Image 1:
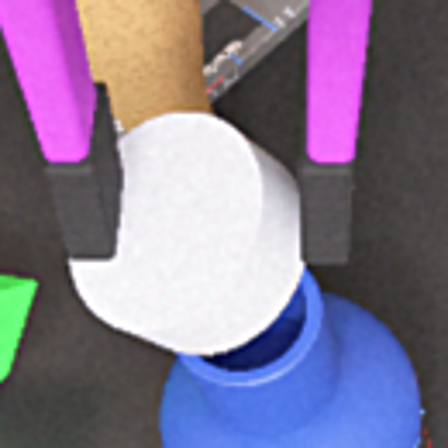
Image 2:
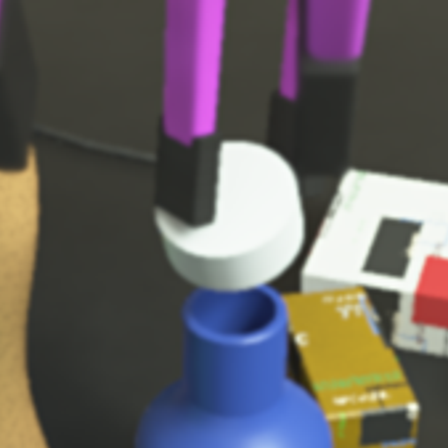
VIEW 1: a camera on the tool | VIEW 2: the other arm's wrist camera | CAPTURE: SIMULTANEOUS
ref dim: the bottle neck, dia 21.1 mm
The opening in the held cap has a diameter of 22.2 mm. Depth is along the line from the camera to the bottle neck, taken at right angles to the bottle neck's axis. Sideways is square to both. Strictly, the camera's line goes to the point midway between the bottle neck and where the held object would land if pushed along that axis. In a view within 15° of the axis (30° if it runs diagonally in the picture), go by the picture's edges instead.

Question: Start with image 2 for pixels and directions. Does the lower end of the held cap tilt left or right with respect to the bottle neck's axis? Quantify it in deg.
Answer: 9° right
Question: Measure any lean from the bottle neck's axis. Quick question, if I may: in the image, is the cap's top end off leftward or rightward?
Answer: It is off 9° leftward.
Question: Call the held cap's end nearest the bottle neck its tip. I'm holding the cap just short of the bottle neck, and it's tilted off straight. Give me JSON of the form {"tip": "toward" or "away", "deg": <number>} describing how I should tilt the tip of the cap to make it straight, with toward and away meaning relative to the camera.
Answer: {"tip": "toward", "deg": 19}
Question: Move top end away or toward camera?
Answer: away
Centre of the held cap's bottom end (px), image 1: (213, 248)
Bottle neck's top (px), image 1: (244, 313)
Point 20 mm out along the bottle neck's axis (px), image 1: (212, 242)
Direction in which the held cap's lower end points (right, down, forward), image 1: [0.50, 0.23, 0.83]
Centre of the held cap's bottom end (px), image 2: (234, 234)
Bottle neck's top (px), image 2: (234, 309)
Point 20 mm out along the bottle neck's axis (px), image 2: (235, 226)
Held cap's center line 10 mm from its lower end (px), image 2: (226, 202)
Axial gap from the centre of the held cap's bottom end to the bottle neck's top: 18 mm
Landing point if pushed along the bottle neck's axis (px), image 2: (233, 309)
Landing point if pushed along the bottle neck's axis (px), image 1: (242, 313)
